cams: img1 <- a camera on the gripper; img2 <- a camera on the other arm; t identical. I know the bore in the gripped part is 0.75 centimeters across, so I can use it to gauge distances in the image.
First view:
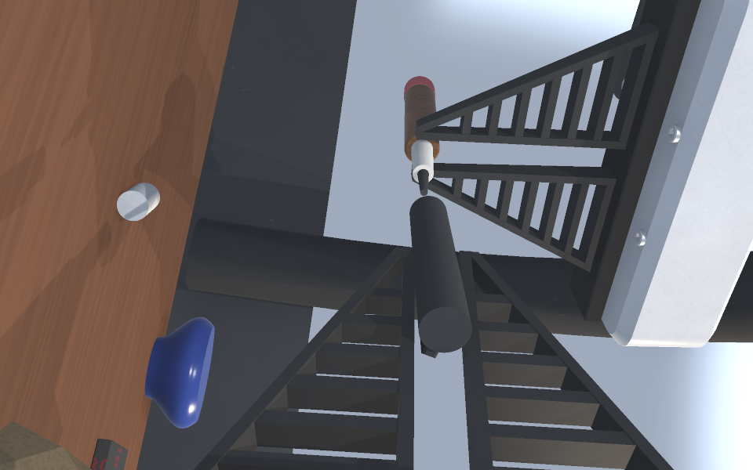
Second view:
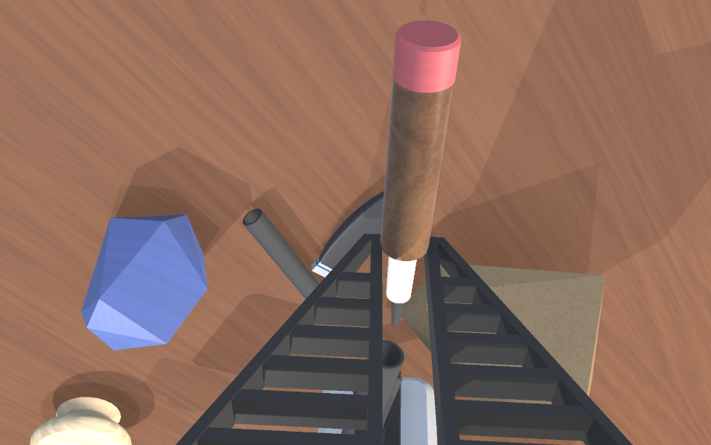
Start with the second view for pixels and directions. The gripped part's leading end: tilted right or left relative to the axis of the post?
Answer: right
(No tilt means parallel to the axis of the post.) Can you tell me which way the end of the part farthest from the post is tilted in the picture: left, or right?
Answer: Left
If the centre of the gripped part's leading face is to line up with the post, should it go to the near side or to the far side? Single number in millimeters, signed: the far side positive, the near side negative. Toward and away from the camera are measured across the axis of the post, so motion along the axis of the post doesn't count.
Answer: 0.8
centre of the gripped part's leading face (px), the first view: (428, 212)
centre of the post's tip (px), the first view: (424, 192)
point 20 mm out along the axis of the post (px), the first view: (425, 231)
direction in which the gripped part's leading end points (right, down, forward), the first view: [0.02, -0.41, 0.91]
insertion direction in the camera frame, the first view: [0.04, -0.55, 0.84]
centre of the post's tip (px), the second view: (395, 322)
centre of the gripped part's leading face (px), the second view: (387, 354)
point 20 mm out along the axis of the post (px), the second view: (389, 368)
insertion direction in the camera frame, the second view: [0.03, -0.73, -0.68]
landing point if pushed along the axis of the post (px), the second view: (390, 324)
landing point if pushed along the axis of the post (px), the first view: (426, 189)
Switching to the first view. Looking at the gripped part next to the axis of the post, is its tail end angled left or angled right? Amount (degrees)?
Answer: right, 2°
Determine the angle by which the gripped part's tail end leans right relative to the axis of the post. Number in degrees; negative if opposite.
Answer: 2
